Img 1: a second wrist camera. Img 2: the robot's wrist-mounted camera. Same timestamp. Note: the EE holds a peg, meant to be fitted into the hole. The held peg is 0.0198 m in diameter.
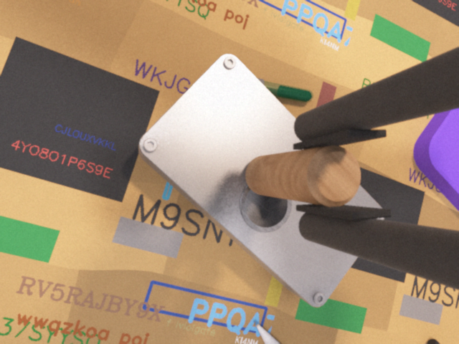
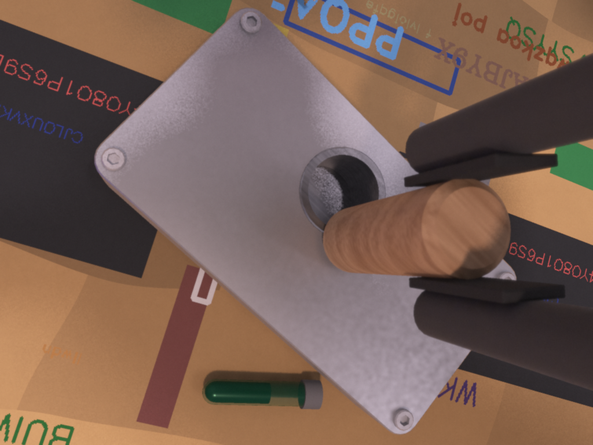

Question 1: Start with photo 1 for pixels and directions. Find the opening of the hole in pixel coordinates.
[266, 204]

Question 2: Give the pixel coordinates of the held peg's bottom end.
[262, 175]

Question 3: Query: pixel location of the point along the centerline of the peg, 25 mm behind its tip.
[284, 175]

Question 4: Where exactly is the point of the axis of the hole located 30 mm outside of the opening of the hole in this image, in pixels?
[294, 208]

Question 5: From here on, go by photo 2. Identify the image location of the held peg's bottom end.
[351, 240]

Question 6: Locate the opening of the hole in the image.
[344, 192]

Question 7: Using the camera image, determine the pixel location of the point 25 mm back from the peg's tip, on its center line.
[386, 236]

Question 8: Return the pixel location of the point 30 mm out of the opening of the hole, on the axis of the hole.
[385, 181]

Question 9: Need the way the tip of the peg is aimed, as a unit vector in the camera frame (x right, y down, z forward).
[-0.27, 0.07, 0.96]

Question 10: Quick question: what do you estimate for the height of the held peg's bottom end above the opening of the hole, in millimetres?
0.4

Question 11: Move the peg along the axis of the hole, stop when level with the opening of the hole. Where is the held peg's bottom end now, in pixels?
[351, 240]

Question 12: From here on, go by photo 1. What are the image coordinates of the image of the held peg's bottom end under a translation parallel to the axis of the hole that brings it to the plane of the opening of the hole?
[262, 175]

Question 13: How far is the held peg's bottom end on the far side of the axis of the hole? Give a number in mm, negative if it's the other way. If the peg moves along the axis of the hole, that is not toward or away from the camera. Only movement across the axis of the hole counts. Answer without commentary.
-2.9

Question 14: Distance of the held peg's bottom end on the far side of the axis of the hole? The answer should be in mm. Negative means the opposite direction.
-2.9

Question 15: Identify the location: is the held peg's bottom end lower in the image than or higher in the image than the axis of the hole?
higher

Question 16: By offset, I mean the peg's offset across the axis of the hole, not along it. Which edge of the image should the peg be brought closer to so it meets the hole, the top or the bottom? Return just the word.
bottom

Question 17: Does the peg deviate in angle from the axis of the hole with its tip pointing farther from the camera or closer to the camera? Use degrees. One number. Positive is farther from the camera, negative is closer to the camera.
-0.1

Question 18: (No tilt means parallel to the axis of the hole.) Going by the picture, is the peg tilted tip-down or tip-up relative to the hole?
tip-up
